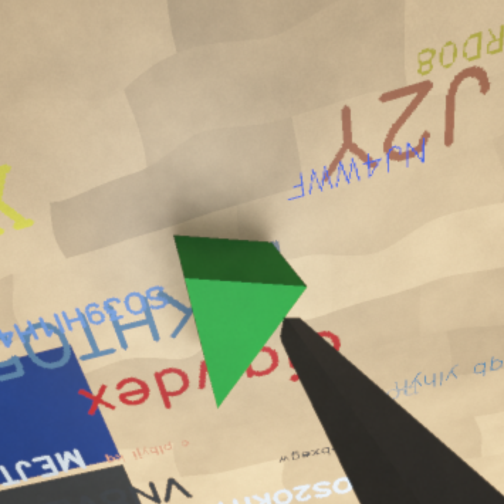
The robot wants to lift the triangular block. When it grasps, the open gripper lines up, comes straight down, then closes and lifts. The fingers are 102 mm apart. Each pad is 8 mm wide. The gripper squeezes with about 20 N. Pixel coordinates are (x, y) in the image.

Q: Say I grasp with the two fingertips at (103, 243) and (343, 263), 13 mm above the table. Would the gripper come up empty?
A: No.
